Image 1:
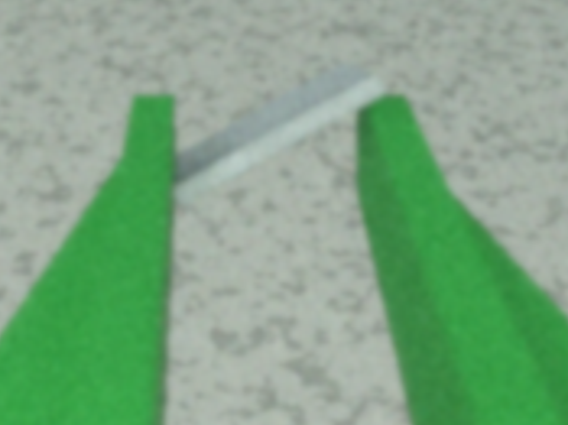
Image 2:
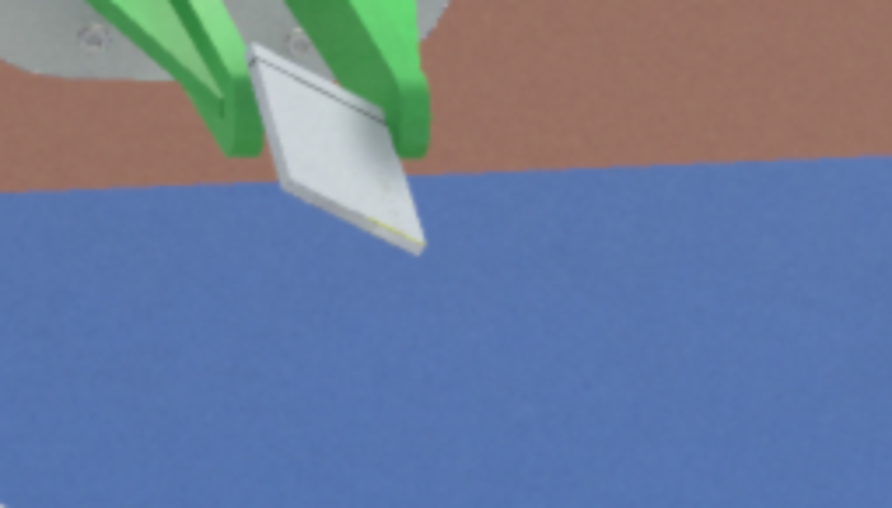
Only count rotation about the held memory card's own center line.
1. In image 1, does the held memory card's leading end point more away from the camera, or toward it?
away
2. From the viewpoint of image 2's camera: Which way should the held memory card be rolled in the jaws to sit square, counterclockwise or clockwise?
counterclockwise
